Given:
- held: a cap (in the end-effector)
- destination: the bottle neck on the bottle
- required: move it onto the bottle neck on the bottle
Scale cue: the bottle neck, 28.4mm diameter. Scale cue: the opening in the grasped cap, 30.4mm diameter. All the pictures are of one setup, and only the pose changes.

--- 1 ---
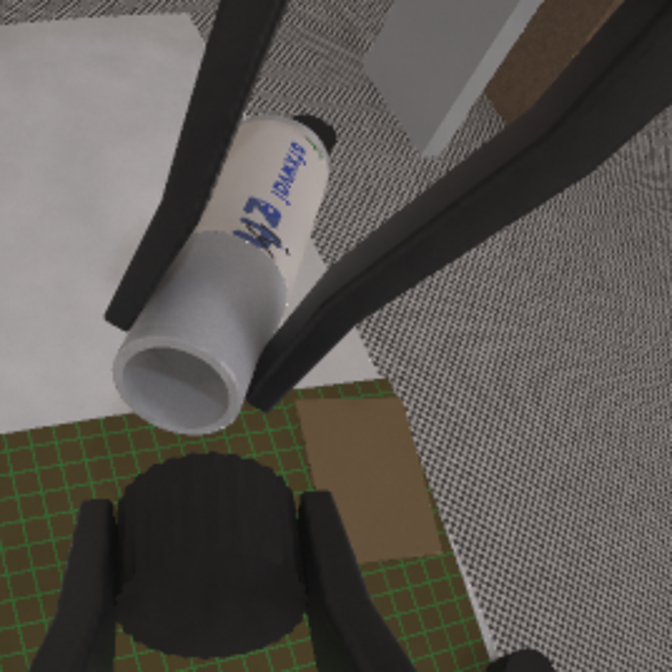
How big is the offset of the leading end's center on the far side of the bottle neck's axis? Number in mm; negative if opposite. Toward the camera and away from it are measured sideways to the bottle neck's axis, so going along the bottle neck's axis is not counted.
4.6
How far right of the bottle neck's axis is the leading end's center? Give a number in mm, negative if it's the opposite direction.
14.8
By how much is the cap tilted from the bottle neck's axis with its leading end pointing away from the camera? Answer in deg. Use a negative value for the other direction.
8
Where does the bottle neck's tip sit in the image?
(175, 389)
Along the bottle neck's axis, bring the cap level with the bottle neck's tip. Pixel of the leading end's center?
(236, 428)

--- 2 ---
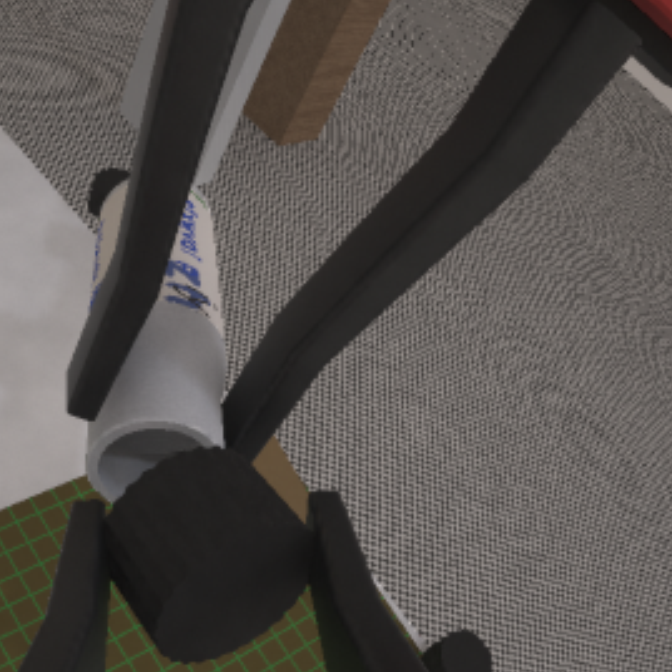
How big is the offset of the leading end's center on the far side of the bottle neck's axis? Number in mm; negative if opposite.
2.5
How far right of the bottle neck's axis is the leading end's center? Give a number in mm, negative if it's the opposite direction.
4.5
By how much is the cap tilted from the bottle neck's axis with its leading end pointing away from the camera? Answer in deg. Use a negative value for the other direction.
3
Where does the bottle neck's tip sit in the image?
(155, 469)
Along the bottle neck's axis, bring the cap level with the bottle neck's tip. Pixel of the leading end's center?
(177, 477)

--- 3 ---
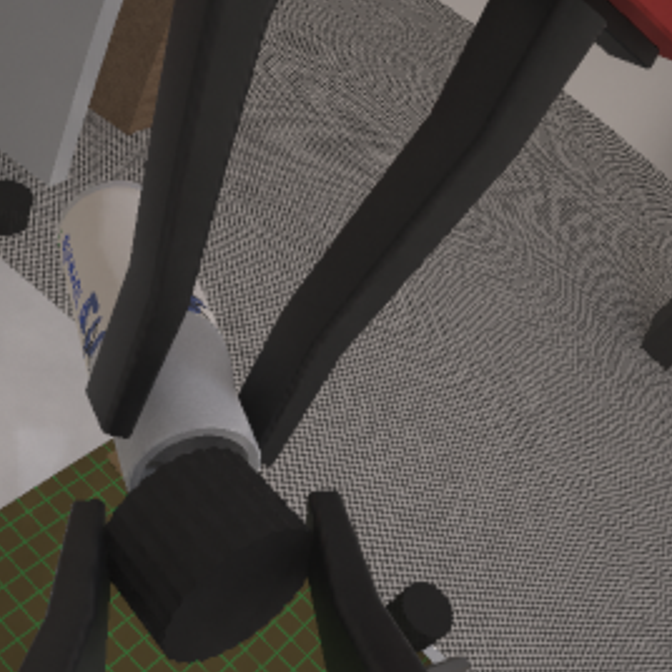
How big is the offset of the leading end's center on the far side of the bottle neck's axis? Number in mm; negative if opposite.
-1.5
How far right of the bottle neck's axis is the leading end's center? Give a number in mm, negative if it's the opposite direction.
-6.1
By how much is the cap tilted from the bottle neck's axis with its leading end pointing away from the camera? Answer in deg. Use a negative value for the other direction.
-5
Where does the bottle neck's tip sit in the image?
(195, 476)
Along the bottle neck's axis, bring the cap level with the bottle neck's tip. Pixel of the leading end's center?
(165, 480)

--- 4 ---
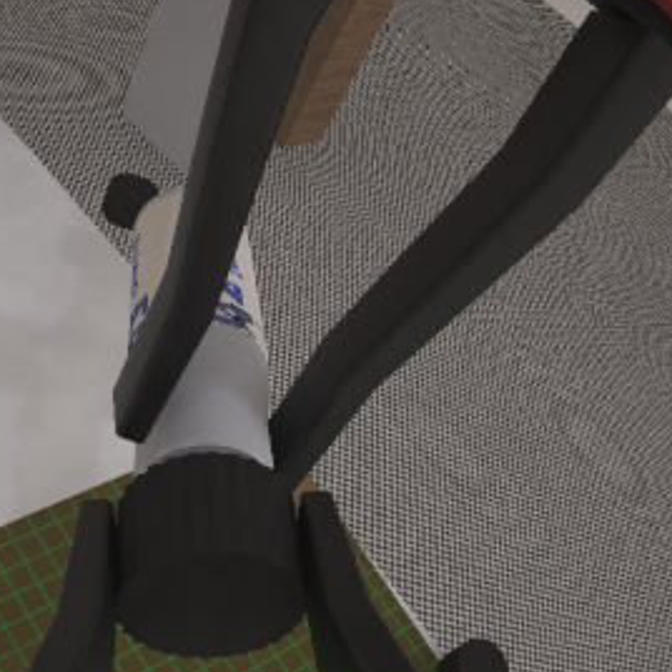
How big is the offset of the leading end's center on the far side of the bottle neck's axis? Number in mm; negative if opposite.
0.0
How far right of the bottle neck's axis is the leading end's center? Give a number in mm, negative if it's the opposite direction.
0.0
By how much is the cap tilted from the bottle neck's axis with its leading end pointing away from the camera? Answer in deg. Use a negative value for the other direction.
0
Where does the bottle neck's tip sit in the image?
(205, 492)
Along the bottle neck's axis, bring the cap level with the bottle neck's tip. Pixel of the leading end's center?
(205, 492)

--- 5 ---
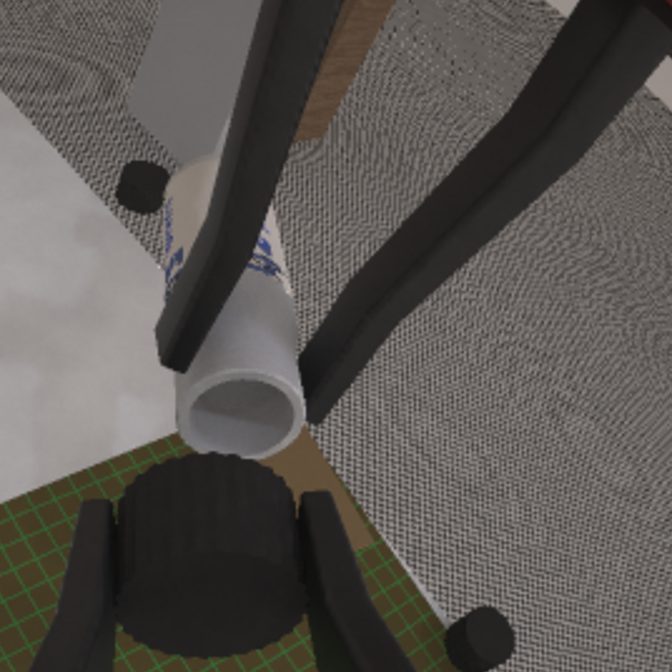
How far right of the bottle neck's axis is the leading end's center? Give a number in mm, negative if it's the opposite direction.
-8.8
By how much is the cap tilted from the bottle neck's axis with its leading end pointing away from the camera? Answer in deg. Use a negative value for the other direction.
0
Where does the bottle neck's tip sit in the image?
(241, 419)
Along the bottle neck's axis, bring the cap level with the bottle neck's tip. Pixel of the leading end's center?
(200, 421)

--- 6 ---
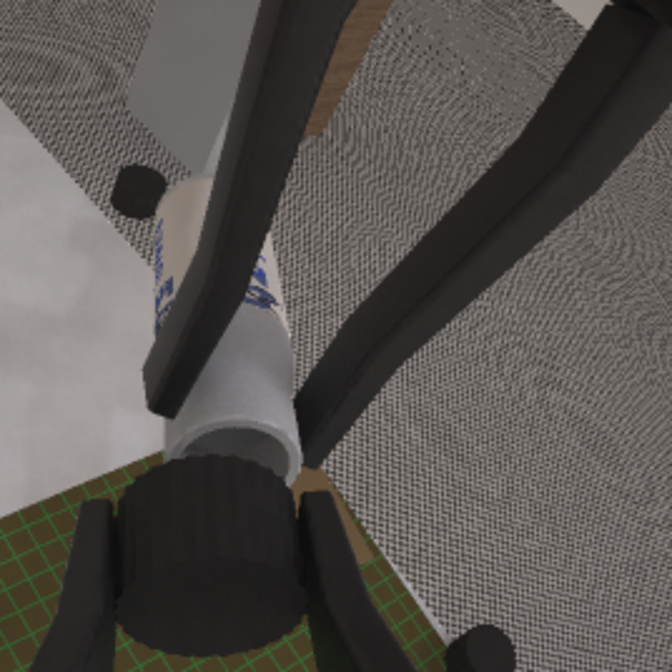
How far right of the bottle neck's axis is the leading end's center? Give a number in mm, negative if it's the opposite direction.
-6.2
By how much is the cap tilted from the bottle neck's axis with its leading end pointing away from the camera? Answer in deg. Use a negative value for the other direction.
-2
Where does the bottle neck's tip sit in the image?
(233, 467)
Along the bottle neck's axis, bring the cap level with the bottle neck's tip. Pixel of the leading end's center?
(203, 468)

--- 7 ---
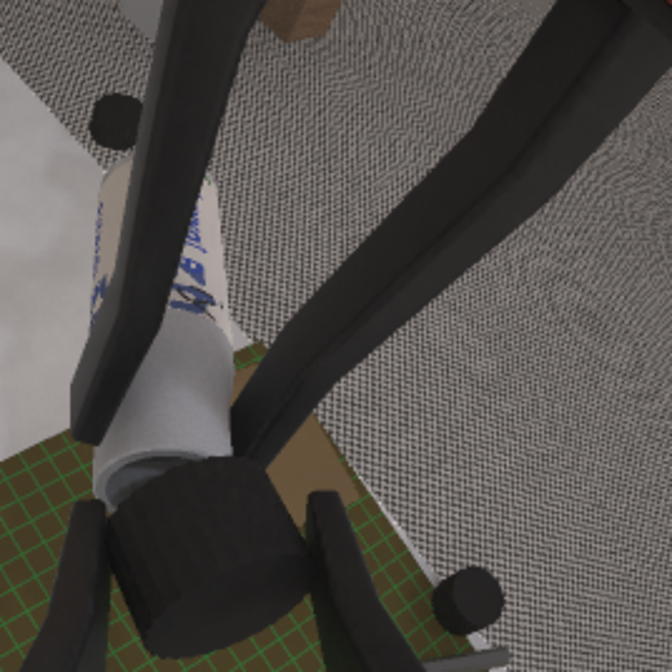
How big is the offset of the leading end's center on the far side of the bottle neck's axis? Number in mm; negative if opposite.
-0.8
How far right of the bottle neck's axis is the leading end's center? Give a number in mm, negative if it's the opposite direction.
4.3
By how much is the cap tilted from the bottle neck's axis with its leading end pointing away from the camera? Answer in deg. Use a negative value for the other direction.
-1
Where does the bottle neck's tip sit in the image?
(163, 490)
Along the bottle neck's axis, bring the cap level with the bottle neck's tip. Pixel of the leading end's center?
(185, 487)

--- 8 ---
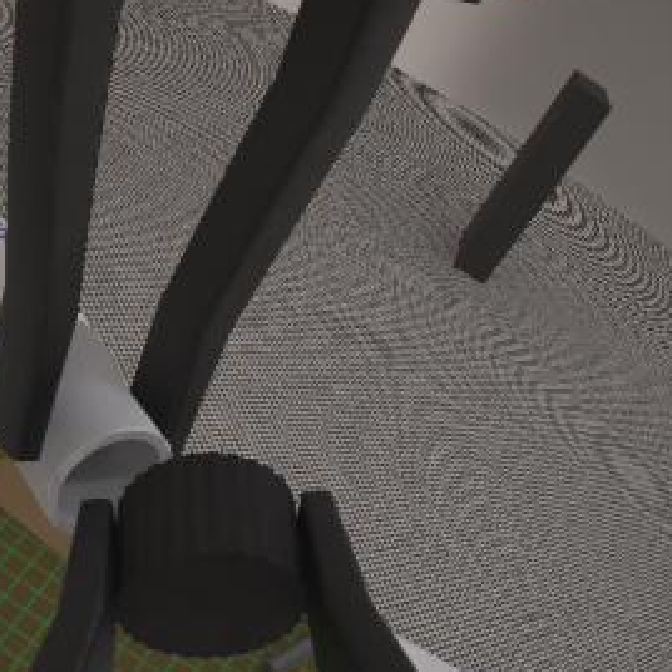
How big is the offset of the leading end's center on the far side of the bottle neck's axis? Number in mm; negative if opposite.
6.3
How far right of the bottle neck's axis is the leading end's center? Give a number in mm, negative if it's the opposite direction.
12.0
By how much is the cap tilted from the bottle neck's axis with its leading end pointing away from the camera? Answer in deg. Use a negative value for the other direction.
12
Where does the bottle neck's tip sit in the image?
(110, 484)
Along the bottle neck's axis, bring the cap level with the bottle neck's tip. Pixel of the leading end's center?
(169, 465)
